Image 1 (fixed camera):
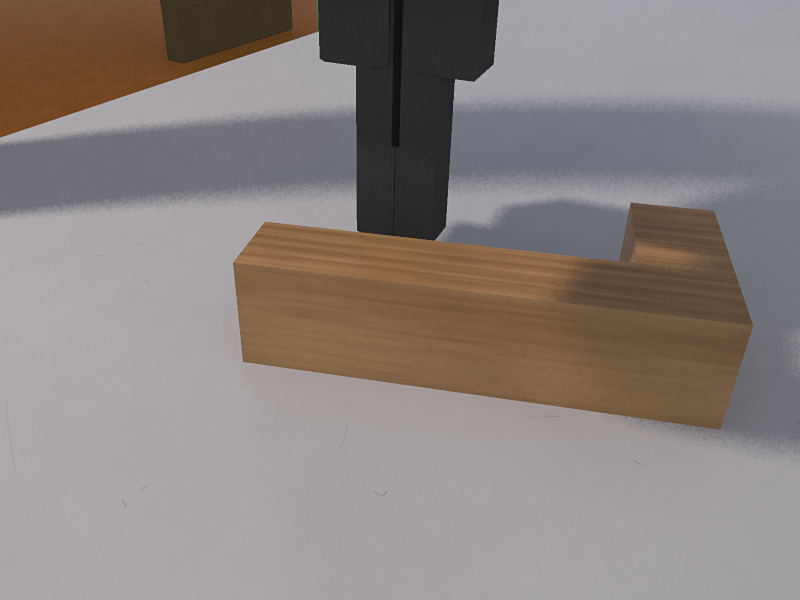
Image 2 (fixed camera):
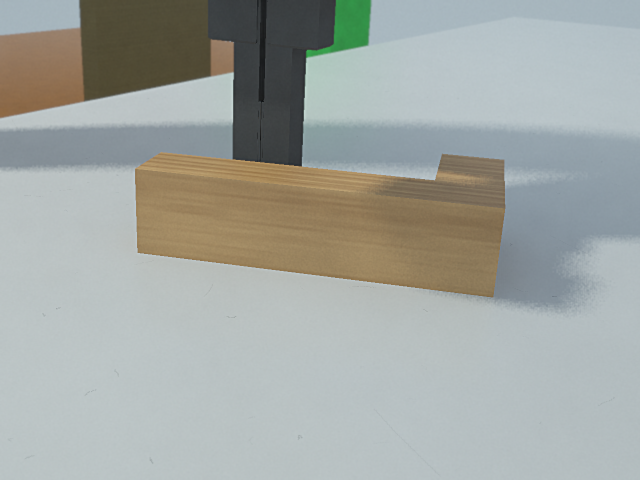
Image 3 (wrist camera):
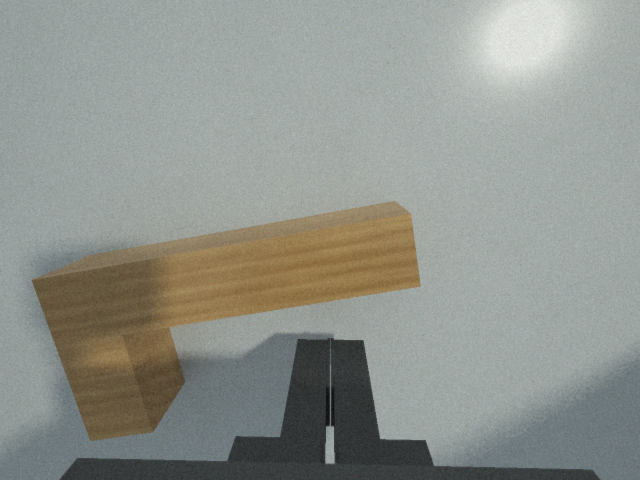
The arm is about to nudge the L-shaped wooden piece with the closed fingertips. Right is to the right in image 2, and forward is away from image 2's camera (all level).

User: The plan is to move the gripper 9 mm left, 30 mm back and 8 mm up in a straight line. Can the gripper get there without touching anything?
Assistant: No.
